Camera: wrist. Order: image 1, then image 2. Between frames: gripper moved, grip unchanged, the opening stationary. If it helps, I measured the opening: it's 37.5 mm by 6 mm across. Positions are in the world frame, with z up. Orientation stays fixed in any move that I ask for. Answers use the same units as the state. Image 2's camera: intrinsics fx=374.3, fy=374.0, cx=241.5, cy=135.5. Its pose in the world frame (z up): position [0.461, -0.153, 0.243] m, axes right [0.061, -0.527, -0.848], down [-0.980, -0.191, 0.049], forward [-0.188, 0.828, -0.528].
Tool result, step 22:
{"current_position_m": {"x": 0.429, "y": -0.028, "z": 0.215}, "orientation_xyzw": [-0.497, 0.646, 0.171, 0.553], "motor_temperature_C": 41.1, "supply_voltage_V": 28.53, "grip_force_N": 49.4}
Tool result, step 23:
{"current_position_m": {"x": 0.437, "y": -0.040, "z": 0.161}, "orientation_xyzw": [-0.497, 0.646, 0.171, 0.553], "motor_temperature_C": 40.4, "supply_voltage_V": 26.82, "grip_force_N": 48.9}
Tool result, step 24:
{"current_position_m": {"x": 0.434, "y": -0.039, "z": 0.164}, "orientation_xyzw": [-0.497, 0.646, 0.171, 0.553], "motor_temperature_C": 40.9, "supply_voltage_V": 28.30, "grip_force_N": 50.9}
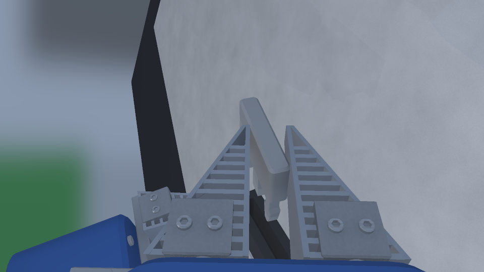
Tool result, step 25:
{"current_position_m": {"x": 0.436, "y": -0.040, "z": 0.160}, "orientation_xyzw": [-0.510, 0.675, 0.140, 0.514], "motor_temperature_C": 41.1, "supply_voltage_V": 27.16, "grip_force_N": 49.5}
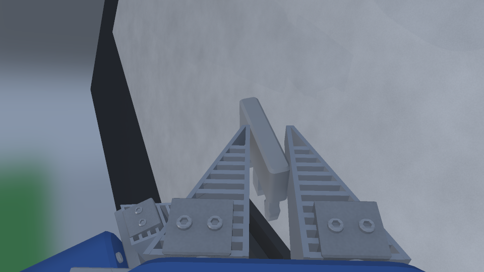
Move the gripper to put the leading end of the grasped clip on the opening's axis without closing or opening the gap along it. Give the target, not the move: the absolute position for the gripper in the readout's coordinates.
{"x": 0.434, "y": -0.041, "z": 0.162}
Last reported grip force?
49.5 N
